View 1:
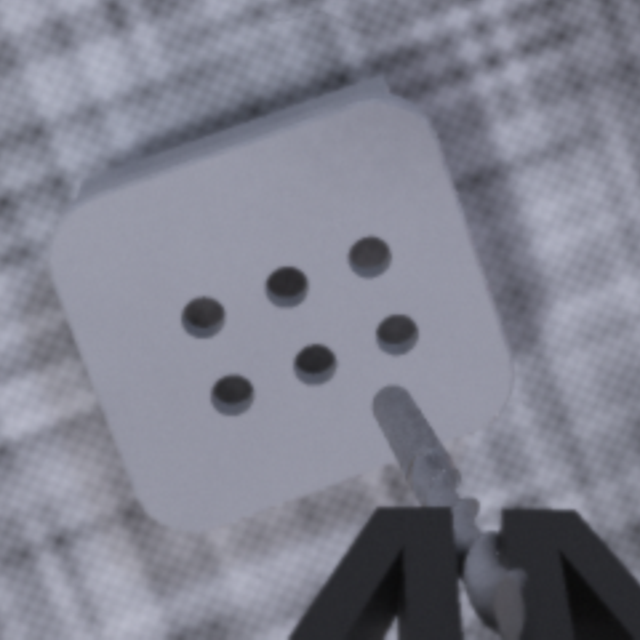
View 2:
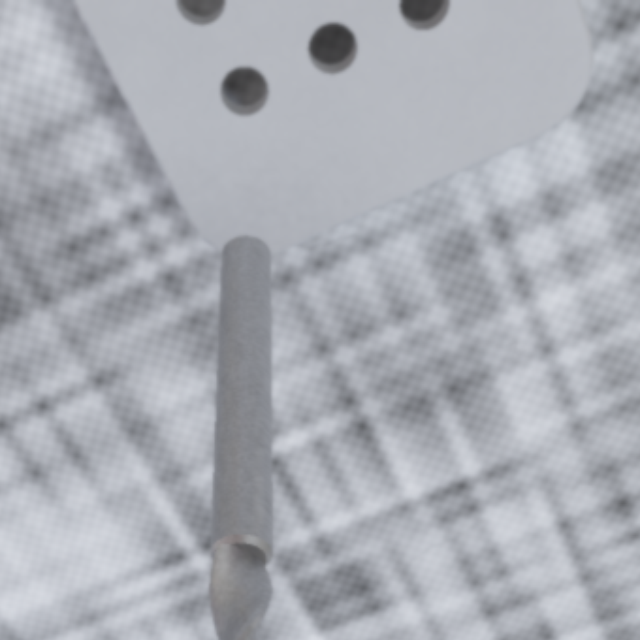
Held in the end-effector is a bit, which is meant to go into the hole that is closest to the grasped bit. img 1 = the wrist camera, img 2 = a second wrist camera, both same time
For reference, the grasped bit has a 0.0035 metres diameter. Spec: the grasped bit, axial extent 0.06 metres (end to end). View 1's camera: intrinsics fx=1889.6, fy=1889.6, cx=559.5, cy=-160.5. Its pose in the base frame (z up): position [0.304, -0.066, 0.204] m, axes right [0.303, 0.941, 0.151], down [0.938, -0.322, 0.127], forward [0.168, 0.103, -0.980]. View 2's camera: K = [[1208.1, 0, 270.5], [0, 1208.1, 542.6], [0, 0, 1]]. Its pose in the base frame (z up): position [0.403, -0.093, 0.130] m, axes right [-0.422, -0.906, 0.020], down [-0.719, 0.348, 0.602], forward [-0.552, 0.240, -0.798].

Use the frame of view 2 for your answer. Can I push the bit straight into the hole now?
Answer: Not yet. Swing the bit's tail end 14 deg nearer to the camera, pivoting on its leading end. Then push it straight in.
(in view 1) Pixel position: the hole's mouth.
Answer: x=369, y=257
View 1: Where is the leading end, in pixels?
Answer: x=392, y=405
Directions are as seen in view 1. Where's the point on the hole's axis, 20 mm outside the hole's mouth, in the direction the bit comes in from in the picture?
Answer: x=381, y=331
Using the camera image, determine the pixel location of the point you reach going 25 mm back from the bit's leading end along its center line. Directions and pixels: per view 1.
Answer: x=428, y=468
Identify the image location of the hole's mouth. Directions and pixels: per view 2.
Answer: x=244, y=91
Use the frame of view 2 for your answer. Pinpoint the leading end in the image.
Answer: x=246, y=253
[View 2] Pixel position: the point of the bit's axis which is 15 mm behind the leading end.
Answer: x=243, y=406
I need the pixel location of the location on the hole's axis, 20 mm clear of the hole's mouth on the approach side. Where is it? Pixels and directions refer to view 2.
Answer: x=245, y=167
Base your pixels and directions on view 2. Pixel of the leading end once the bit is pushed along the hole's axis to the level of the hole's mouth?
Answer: x=245, y=92
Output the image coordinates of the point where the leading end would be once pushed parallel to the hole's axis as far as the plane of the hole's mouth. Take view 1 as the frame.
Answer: x=369, y=256
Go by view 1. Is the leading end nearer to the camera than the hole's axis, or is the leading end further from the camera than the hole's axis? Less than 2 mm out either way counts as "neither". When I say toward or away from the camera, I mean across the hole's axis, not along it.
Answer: neither
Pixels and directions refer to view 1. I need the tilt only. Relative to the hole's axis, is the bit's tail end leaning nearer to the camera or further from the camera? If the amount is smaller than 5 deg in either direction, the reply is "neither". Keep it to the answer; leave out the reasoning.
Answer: nearer
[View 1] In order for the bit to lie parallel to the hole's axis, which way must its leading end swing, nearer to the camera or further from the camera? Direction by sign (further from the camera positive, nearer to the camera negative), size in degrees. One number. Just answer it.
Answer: -13
